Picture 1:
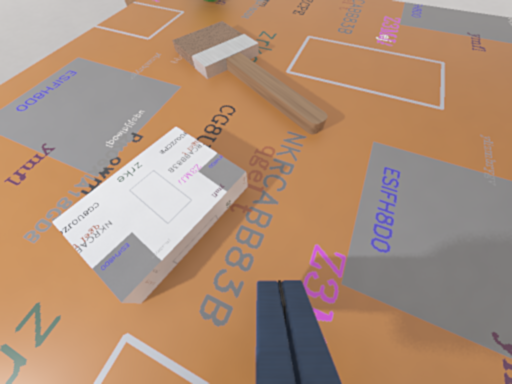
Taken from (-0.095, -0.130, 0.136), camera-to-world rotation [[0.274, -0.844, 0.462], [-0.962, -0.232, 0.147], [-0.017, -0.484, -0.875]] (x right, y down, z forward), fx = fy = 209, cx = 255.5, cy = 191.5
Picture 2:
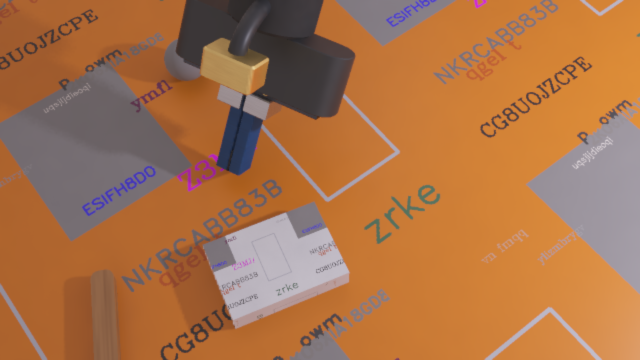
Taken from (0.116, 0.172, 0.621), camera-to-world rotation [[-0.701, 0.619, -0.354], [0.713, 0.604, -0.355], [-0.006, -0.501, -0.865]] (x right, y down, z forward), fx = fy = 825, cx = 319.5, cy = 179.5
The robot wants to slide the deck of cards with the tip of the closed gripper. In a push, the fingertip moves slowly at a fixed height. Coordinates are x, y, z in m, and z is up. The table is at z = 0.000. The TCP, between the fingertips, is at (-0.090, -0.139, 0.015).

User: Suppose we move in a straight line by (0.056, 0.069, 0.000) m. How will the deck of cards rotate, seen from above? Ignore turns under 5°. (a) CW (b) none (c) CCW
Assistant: c

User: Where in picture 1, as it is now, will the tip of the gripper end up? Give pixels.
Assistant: (198, 180)

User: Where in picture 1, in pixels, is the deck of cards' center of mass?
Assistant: (161, 202)

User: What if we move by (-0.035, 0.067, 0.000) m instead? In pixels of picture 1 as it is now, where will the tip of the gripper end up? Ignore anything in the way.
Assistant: (126, 335)

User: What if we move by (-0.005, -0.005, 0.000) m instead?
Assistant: (286, 314)

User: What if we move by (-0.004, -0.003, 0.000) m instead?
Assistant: (283, 309)

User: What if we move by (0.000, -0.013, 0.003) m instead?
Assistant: (305, 308)

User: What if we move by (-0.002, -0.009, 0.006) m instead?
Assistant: (297, 309)
